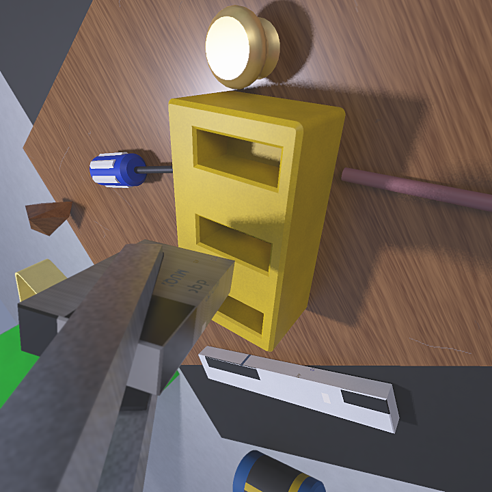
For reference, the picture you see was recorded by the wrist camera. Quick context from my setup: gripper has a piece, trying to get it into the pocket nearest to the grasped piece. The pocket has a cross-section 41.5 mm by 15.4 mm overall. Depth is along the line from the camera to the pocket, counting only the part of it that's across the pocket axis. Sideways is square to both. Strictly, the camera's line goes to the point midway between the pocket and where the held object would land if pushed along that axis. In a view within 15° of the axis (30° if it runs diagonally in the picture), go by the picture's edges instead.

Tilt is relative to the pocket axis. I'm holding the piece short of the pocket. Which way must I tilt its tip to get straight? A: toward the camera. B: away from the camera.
A

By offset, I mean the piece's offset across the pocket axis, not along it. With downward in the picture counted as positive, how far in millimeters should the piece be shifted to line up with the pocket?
+3.1 mm

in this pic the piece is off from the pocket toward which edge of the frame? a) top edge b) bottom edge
a

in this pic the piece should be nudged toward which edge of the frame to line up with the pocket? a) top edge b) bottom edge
b

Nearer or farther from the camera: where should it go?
nearer

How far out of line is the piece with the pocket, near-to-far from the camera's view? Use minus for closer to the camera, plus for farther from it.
+3.0 mm

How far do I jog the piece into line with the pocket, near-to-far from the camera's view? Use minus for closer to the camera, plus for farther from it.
-3.0 mm
